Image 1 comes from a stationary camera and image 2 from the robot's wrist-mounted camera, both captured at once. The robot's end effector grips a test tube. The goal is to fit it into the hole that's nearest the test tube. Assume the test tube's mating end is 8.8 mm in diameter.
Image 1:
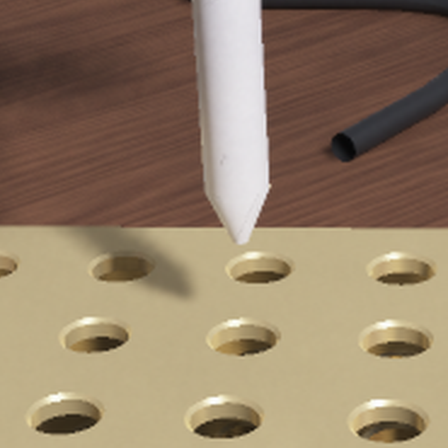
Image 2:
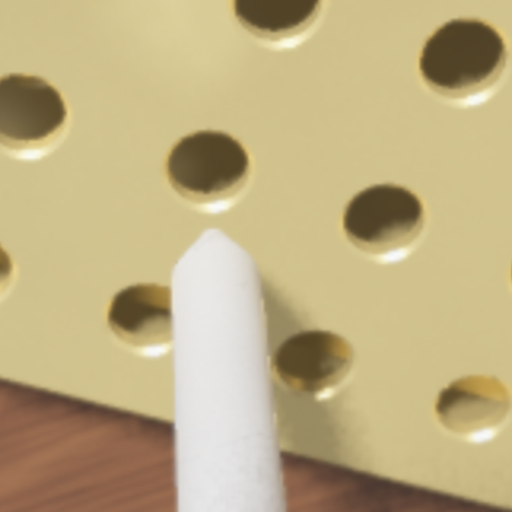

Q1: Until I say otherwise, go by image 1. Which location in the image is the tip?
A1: [240, 240]
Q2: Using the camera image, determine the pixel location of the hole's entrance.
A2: [243, 336]
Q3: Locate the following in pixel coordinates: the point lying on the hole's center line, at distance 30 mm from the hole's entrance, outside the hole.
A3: [231, 142]
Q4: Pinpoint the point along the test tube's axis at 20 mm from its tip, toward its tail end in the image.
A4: [232, 106]
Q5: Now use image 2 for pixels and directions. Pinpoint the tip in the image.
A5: [213, 237]
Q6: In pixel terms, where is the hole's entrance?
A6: [208, 171]
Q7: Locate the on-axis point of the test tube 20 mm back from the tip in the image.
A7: [221, 354]
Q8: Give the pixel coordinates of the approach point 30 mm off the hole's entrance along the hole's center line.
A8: [219, 328]
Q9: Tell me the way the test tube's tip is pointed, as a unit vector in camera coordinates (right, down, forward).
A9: [-0.03, -0.57, 0.82]
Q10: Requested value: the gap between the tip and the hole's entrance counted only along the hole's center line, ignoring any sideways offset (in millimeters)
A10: 15.9 mm
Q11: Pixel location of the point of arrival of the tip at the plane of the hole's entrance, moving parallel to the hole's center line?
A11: [208, 160]
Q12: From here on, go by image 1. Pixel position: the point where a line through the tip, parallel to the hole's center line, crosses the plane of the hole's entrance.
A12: [246, 341]
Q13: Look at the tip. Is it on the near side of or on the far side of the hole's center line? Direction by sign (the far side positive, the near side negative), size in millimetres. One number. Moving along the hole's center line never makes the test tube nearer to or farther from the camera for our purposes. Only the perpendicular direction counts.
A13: -1.3
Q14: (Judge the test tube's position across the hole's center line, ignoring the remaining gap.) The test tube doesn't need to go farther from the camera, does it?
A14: Yes, it does.
